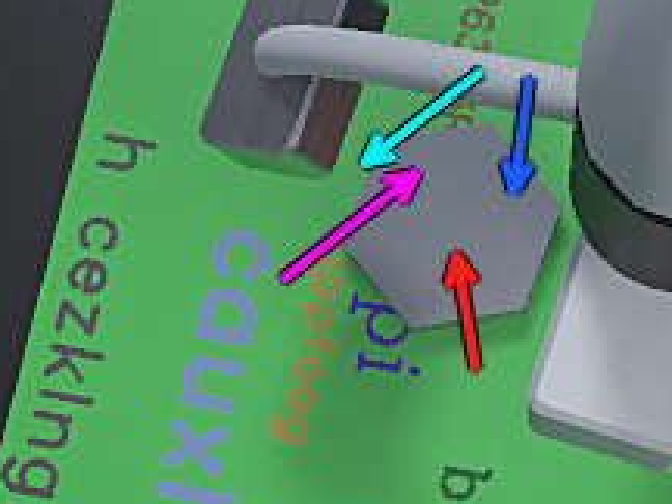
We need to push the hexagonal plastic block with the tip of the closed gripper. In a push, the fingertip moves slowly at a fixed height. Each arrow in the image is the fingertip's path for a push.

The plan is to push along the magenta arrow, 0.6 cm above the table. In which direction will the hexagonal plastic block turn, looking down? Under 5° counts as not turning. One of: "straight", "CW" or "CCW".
CW
